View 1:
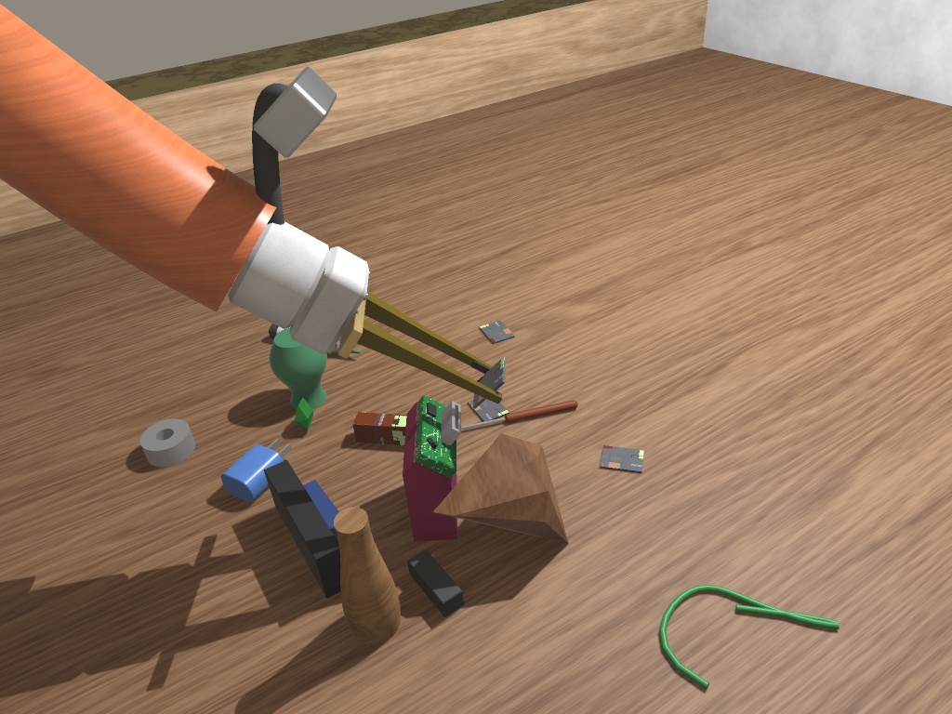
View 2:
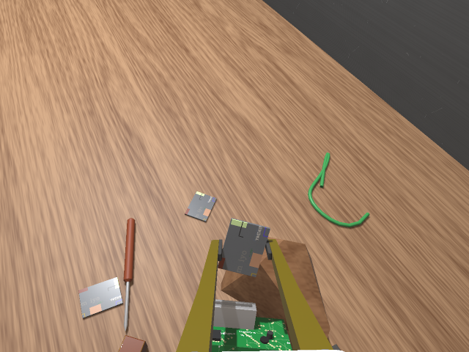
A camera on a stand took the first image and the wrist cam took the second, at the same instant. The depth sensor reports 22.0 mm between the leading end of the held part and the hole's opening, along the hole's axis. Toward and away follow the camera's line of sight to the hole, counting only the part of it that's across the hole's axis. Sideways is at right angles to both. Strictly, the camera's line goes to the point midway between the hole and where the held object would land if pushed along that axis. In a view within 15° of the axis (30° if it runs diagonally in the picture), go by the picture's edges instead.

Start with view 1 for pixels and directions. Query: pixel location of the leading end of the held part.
(475, 395)
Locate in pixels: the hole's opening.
(456, 416)
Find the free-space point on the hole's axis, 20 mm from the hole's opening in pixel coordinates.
(473, 397)
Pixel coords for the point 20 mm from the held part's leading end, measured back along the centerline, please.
(493, 379)
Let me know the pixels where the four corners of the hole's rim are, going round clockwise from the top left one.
(454, 404), (458, 405), (458, 429), (455, 427)
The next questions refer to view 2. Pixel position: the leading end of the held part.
(236, 272)
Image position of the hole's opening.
(232, 304)
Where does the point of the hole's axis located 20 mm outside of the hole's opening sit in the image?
(236, 274)
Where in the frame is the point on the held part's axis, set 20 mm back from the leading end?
(245, 241)
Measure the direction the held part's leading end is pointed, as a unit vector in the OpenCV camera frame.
[-0.26, 0.95, 0.15]
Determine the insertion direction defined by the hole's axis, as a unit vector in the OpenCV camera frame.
[-0.13, 0.97, 0.20]
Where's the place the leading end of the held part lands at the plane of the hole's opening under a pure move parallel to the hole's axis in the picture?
(232, 304)
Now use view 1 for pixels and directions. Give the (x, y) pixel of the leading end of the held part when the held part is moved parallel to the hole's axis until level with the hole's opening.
(456, 416)
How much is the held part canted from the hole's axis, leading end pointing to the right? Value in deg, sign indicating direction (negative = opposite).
-5
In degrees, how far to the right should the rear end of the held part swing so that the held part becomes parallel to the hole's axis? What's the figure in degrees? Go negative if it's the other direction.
-5
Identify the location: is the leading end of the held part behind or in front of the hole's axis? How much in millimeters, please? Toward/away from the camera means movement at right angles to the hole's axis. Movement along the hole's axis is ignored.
0.3 mm behind
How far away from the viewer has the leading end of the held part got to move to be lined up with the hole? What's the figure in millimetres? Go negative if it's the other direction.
-0.3
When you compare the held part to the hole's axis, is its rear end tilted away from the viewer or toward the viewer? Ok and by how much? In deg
6 deg toward
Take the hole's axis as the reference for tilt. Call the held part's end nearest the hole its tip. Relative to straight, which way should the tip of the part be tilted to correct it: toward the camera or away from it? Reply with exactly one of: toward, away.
toward
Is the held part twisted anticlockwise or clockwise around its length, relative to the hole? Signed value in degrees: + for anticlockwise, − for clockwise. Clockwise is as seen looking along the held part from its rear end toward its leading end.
-1
